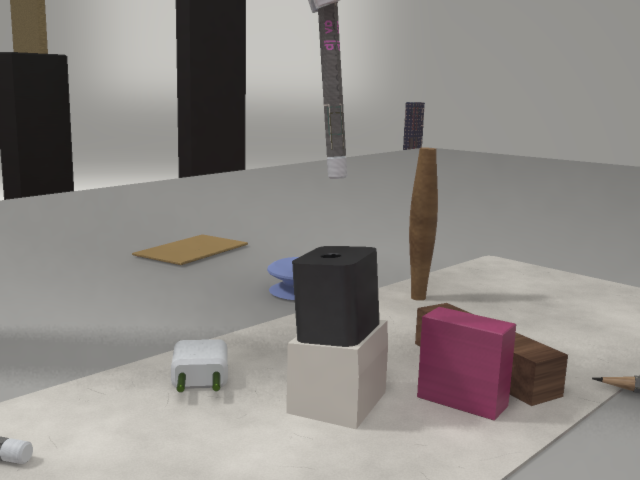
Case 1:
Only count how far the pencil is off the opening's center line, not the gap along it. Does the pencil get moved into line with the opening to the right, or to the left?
left
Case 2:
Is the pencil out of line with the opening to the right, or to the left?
right
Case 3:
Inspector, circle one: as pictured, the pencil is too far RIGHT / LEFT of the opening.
Right
